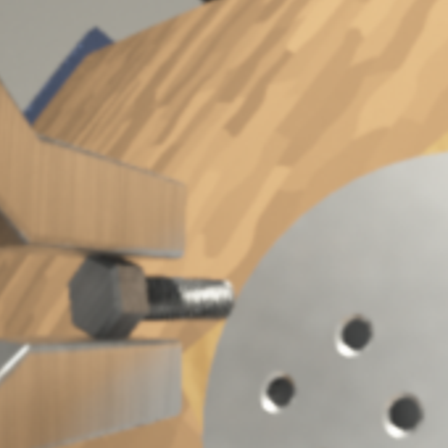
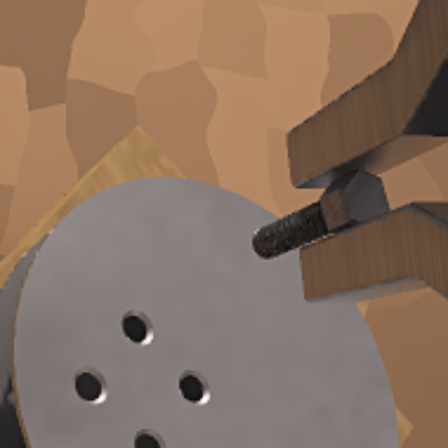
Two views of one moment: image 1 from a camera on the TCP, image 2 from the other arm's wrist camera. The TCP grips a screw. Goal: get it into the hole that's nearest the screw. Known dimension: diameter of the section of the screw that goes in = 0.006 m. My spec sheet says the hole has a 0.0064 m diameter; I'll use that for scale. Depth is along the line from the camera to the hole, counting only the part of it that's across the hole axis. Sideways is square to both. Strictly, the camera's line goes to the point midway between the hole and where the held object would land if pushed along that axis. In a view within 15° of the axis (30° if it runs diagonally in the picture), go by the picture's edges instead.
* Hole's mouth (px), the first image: (354, 334)
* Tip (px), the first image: (220, 299)
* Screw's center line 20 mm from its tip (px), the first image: (116, 297)
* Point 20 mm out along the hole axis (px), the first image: (306, 318)
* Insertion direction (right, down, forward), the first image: [0.55, 0.19, 0.81]
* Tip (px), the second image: (264, 243)
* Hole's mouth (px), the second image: (137, 327)
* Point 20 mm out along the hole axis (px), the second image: (196, 289)
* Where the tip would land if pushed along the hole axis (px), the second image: (130, 332)
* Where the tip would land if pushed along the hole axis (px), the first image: (343, 339)
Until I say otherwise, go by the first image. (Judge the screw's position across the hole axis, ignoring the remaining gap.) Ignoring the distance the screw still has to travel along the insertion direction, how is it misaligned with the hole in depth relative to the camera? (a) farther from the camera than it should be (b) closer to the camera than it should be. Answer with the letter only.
a
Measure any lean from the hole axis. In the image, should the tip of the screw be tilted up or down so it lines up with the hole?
down
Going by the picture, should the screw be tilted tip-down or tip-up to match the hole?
tip-down
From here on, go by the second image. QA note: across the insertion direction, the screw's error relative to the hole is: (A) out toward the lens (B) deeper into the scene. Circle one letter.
A
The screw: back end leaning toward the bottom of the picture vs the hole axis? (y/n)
Yes
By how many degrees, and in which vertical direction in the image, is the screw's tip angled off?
7° up
